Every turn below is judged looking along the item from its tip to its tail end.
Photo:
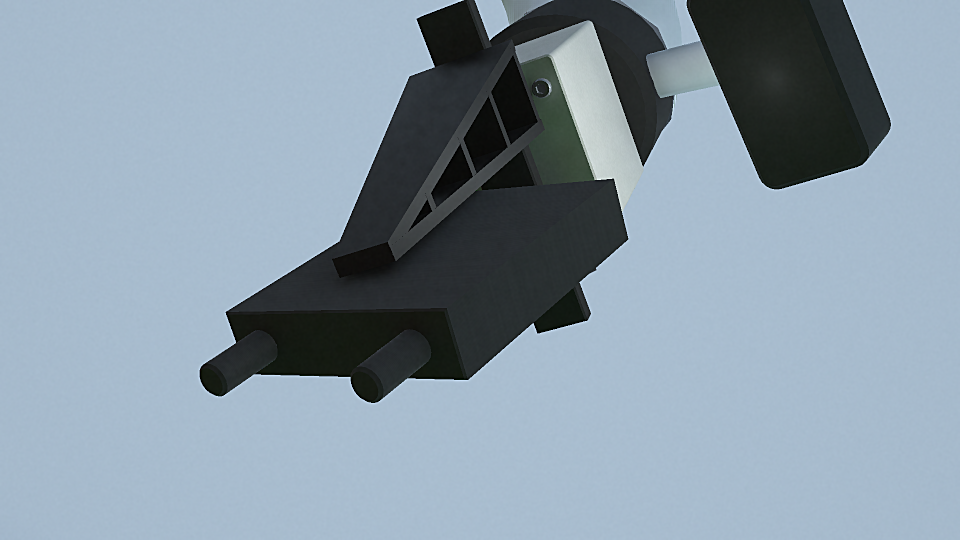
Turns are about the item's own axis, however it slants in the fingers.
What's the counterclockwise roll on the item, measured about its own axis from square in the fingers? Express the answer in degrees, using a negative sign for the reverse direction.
-7
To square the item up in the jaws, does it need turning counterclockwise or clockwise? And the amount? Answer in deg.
Counterclockwise, 7 degrees
